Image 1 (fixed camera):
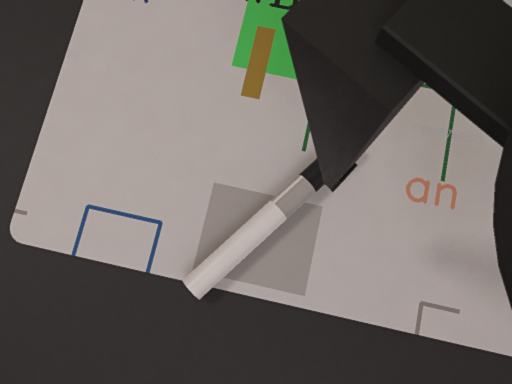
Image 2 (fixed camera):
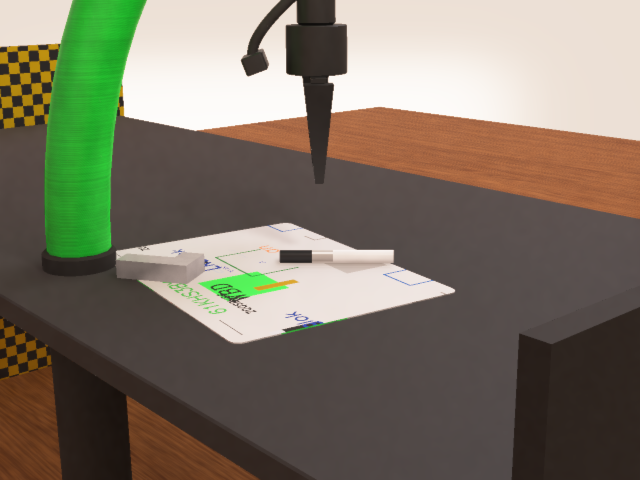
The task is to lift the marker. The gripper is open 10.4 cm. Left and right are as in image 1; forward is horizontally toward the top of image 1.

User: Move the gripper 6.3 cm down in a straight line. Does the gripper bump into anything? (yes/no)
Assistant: no
